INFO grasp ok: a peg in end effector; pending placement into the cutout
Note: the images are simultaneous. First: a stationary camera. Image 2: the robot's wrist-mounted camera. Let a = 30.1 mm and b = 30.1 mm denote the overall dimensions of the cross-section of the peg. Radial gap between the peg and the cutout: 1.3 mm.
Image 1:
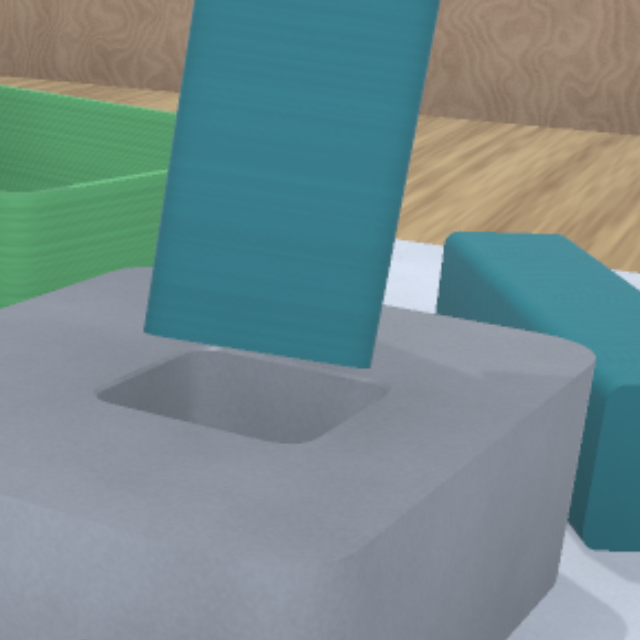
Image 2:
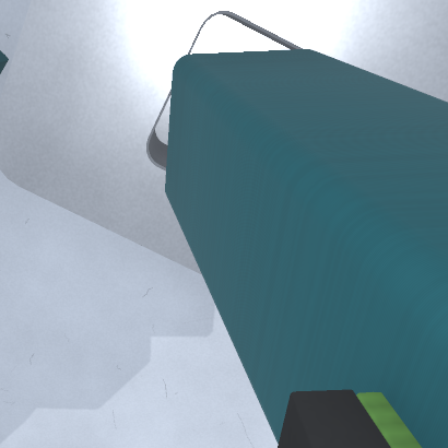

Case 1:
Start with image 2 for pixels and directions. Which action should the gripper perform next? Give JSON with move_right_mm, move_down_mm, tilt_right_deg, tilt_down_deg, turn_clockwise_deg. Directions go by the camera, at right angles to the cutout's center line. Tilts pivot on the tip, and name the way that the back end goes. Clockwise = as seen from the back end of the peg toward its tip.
{"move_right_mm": 0.6, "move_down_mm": -1.4, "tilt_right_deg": -11, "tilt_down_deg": -4, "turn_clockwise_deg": 25}
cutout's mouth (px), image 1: (244, 390)
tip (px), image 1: (258, 341)
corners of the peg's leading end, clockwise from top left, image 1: (140, 333), (161, 316), (362, 348), (371, 370)
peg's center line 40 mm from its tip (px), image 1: (309, 43)
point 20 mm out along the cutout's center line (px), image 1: (255, 250)
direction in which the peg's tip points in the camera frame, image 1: [-0.14, 0.96, 0.23]
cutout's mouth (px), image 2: (239, 118)
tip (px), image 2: (237, 131)
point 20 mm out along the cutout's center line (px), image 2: (246, 133)
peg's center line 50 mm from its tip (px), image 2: (320, 212)
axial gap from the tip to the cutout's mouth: 7 mm
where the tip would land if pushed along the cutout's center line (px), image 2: (235, 125)
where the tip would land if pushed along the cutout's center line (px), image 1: (254, 392)
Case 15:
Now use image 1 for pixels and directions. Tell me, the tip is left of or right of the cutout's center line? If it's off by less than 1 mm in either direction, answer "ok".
right
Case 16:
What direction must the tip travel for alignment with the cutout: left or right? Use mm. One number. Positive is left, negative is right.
+1
